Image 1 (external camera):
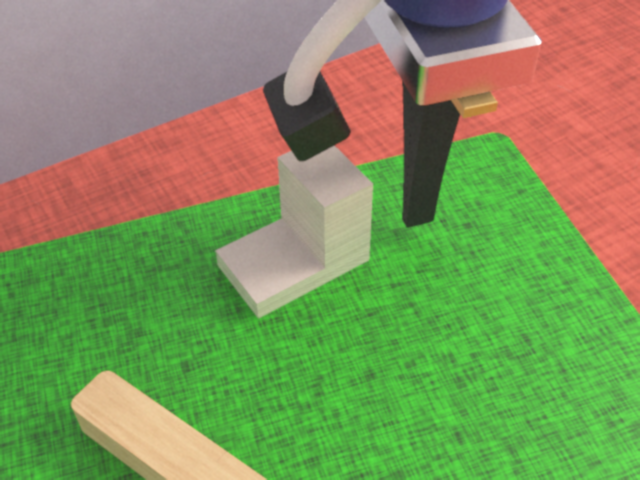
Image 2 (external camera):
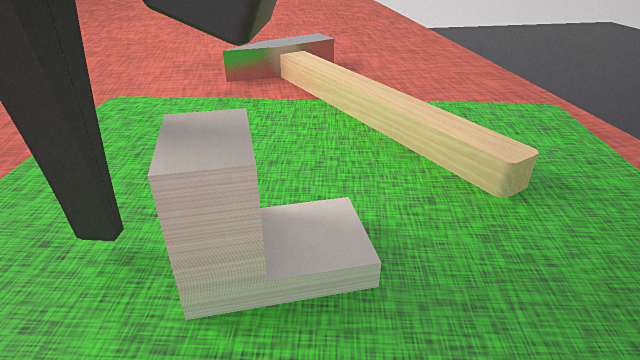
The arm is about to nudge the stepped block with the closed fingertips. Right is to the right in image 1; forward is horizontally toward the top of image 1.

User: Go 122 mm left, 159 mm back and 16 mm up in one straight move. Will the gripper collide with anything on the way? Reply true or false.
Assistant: true
